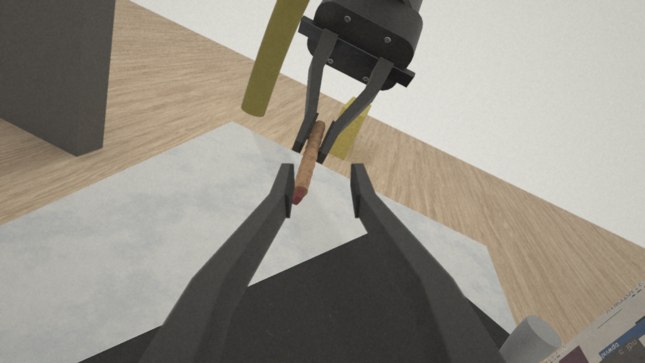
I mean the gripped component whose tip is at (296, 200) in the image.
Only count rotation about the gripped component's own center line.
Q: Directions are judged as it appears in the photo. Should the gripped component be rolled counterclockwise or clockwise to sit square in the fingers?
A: counterclockwise
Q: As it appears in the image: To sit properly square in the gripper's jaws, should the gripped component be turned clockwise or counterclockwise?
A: counterclockwise
